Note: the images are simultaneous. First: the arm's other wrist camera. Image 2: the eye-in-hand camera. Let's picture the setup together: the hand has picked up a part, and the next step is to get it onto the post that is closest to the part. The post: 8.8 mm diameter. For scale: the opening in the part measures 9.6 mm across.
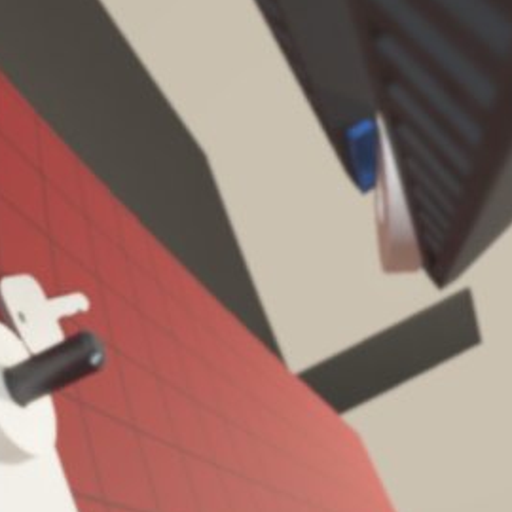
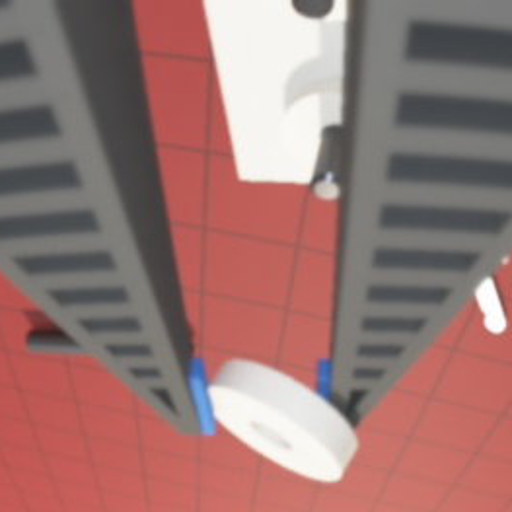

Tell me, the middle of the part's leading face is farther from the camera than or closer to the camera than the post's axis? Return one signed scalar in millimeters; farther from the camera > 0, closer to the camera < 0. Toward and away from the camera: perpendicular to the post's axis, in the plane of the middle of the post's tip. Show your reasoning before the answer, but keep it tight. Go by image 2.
Image 2: leading end at (288, 407), post at (326, 190)
Image 1: leading end at (379, 198), post at (99, 346)
Let g be the gap along the axis, d the offset away from image 2's camera, and s the offset to the right in image 2
s ≈ 1.3 mm
In image 2 it looks 40.1 mm out along the axis: 0.68 g + 0.73 d = 40.1
In image 1 it looks 58.5 mm out along the axis: 0.95 g + 0.26 d + 0.17 s = 58.5
Solving: g = 62.2 mm, d = -3.0 mm
So: -3.0
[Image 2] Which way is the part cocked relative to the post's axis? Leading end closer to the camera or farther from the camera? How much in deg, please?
10 degrees closer
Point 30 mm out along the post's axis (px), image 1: (234, 281)
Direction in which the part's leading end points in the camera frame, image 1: [-0.99, 0.05, -0.11]
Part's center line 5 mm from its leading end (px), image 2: (274, 429)
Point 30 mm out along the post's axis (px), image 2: (307, 283)
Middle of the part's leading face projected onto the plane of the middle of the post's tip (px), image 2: (333, 182)
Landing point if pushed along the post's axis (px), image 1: (91, 334)
